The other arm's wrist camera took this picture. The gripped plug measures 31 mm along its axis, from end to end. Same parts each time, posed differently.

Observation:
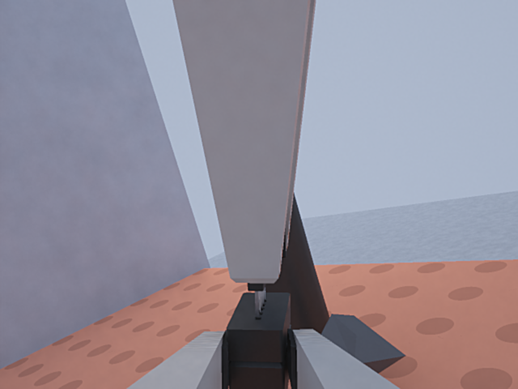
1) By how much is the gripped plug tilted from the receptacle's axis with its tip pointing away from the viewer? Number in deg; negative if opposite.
0

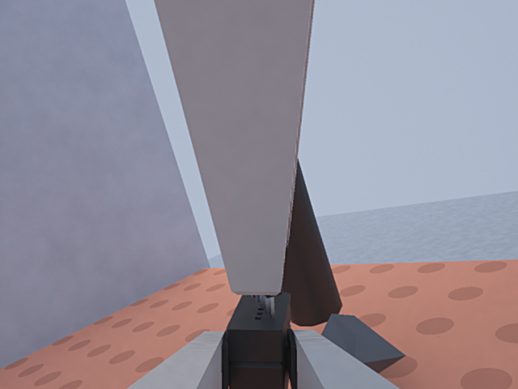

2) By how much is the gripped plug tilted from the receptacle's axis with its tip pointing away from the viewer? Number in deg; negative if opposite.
+10

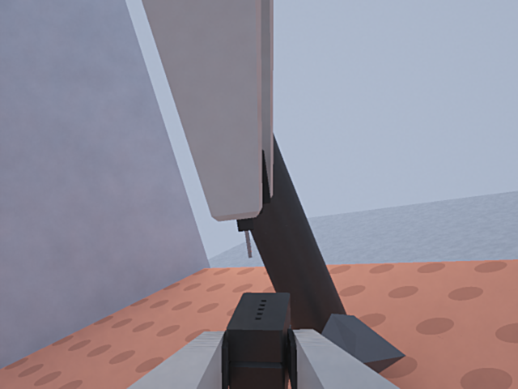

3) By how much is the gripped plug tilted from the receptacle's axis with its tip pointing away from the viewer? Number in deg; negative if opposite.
-2
